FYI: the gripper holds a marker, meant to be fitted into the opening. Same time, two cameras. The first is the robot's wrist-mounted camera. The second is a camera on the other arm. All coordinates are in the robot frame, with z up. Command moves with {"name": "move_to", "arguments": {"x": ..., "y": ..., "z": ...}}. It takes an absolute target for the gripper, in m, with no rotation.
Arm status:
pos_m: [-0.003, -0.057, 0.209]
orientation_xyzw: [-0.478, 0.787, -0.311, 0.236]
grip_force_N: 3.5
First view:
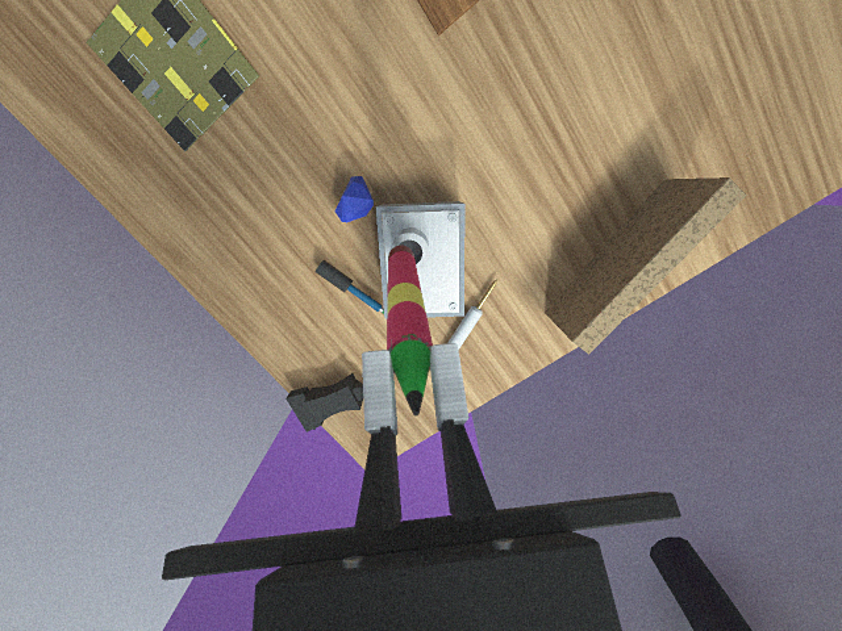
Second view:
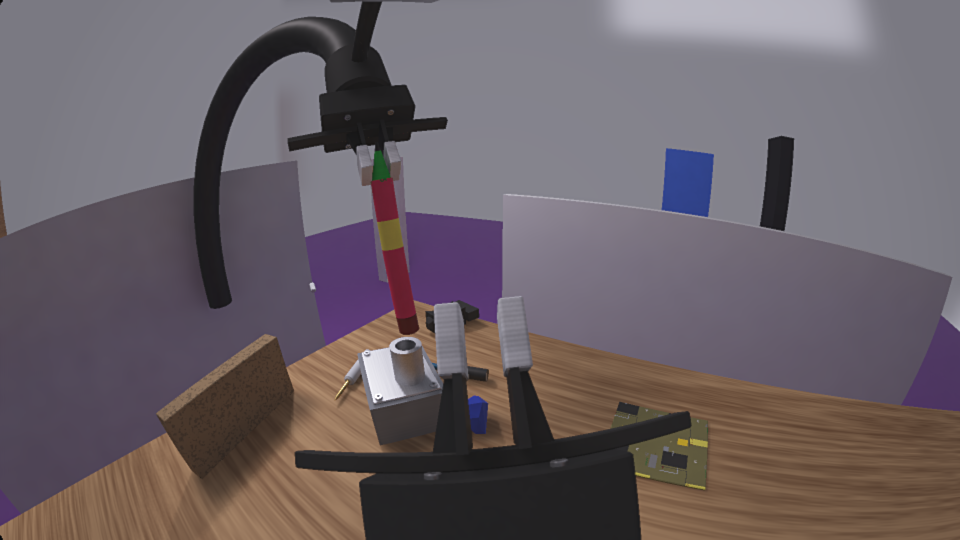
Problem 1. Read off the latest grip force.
3.5 N
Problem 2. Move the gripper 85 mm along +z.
{"name": "move_to", "arguments": {"x": -0.003, "y": -0.057, "z": 0.294}}
